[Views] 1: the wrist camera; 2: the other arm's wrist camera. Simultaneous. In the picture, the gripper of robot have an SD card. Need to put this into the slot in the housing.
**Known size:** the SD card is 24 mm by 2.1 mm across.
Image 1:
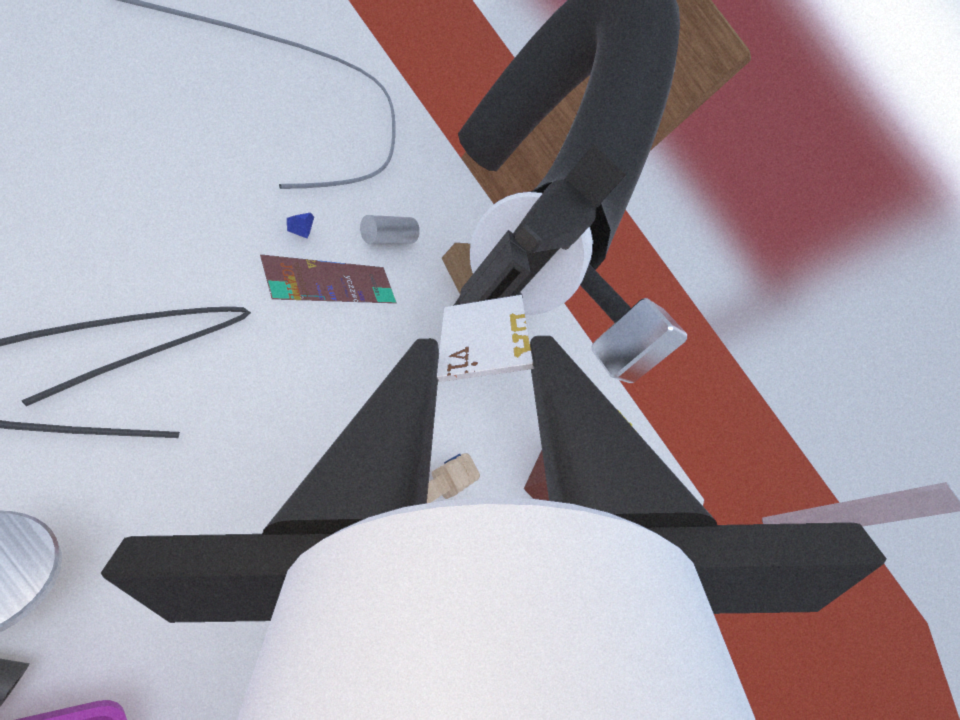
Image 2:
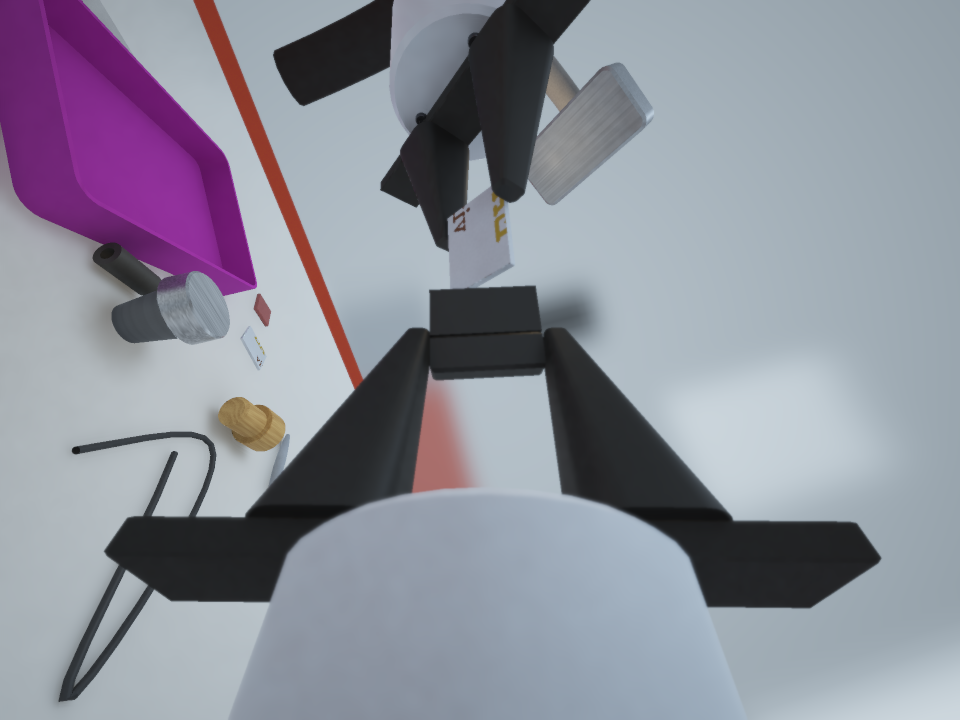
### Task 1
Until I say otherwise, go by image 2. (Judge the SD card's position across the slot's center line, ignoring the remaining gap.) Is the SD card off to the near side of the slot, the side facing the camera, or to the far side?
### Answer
far
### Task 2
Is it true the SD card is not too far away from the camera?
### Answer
No
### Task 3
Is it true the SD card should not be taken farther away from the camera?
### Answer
Yes
